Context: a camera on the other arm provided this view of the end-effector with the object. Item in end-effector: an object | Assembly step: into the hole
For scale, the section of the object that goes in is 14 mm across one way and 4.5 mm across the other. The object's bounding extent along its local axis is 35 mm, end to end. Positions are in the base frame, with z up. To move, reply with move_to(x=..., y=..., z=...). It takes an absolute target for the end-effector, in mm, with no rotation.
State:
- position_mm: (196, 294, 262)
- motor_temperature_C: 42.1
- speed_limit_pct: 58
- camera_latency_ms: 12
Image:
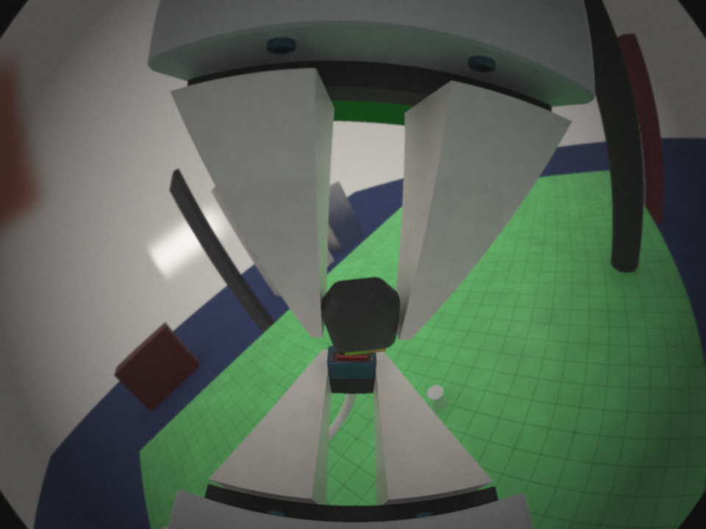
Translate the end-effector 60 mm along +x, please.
move_to(x=256, y=294, z=262)
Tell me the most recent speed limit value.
58%
